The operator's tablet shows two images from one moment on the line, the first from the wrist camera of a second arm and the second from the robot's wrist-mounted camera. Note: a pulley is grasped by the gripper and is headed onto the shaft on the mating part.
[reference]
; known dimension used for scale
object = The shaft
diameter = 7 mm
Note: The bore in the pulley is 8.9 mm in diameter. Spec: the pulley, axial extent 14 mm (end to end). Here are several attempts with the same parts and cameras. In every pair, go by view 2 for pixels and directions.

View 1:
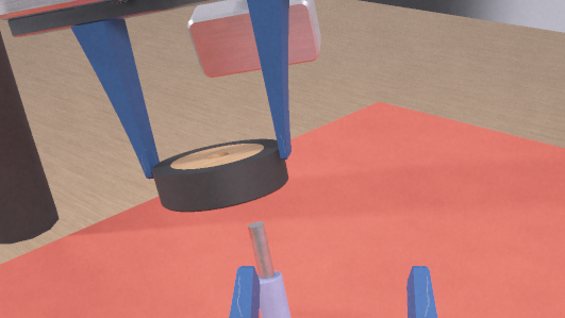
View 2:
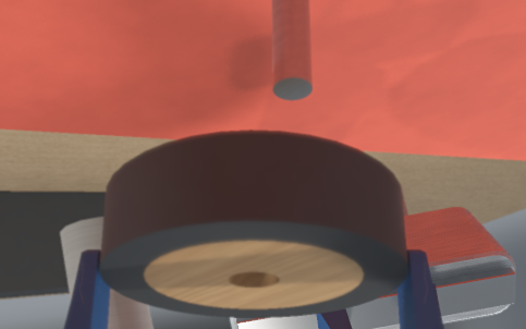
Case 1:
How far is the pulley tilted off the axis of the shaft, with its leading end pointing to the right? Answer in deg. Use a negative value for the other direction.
0
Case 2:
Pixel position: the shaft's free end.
(292, 89)

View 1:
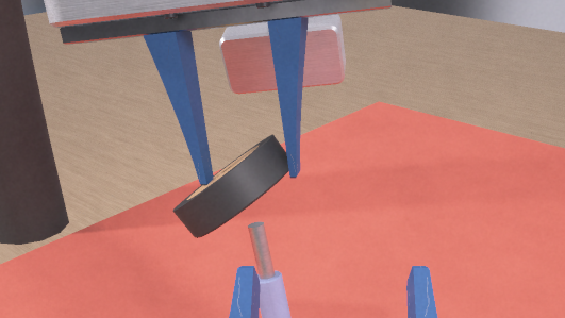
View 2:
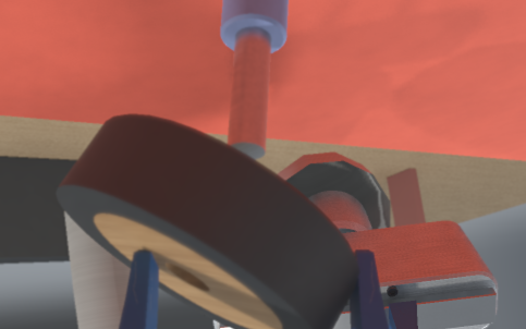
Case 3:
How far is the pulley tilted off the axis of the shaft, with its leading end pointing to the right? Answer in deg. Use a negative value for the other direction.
+26
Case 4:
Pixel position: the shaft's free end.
(246, 151)

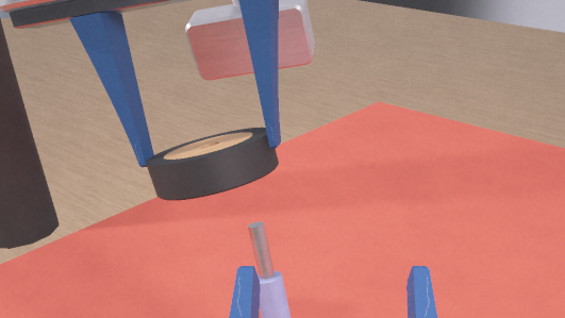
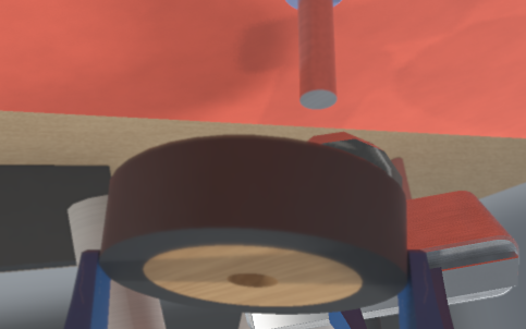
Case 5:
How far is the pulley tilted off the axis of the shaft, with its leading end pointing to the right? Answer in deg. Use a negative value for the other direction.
+4
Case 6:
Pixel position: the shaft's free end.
(318, 100)

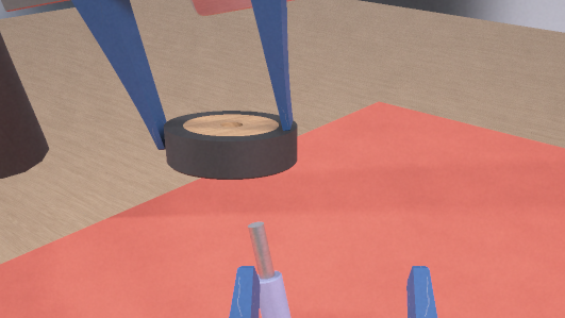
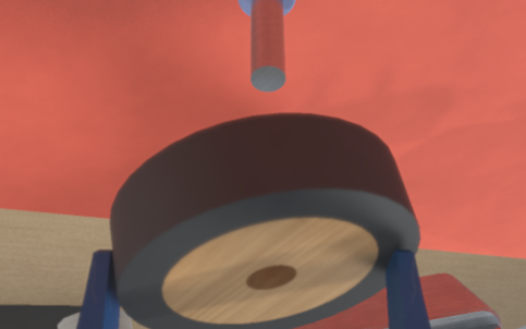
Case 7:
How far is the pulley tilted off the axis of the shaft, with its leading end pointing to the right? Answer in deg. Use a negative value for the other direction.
-11
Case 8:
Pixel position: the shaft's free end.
(268, 79)

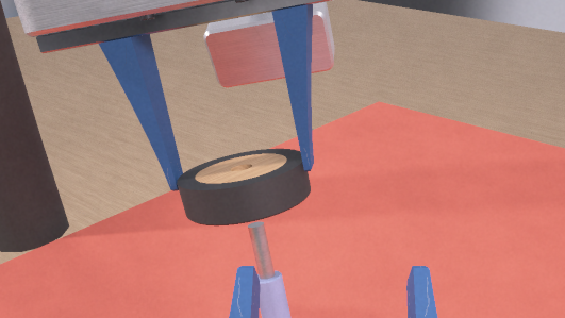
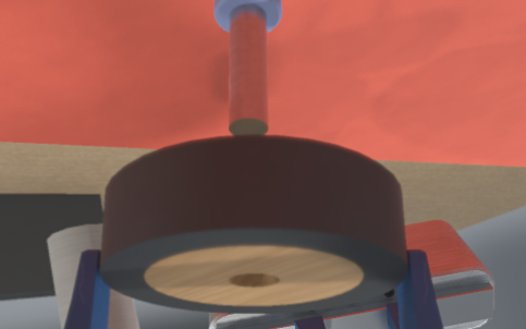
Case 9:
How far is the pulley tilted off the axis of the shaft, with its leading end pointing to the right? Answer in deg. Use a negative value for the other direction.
0
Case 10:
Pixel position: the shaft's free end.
(248, 128)
